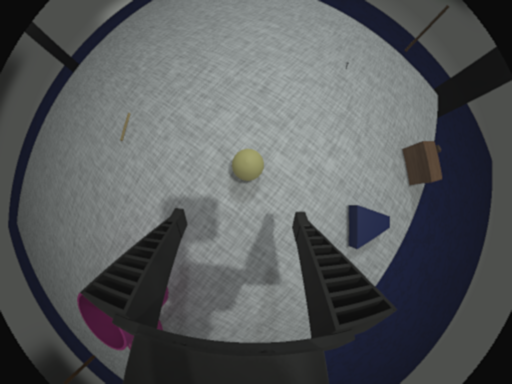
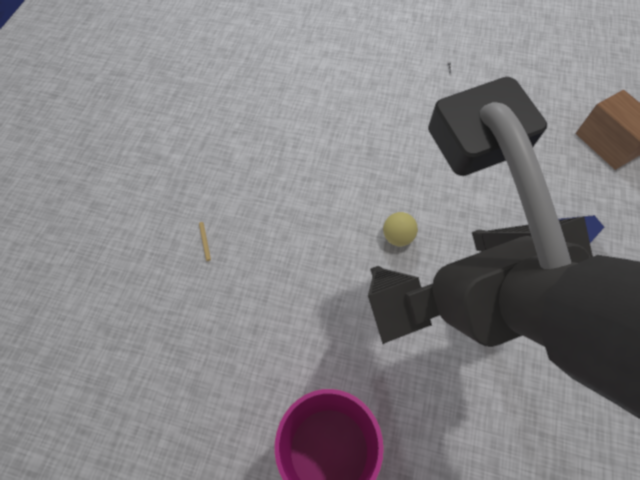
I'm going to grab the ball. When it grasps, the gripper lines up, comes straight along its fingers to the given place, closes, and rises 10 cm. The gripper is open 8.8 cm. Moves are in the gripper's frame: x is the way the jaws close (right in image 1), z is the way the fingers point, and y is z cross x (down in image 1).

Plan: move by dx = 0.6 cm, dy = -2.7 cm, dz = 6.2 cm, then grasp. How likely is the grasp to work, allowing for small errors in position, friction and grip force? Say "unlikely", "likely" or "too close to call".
too close to call

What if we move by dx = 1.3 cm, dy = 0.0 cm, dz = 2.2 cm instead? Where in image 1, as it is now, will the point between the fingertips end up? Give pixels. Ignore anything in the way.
[255, 203]

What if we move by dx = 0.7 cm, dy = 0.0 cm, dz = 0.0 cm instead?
[247, 219]
